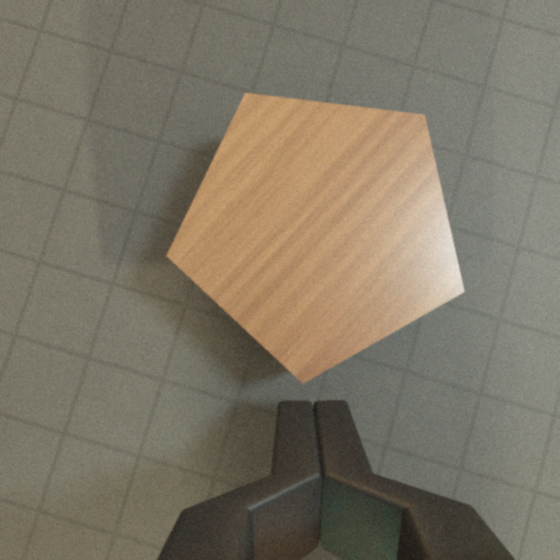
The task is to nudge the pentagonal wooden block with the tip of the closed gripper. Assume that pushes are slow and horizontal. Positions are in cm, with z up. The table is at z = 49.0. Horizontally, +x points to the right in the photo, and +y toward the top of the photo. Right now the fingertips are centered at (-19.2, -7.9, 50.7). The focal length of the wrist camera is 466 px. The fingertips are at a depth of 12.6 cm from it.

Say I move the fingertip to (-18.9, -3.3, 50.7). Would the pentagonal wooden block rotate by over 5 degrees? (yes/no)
no
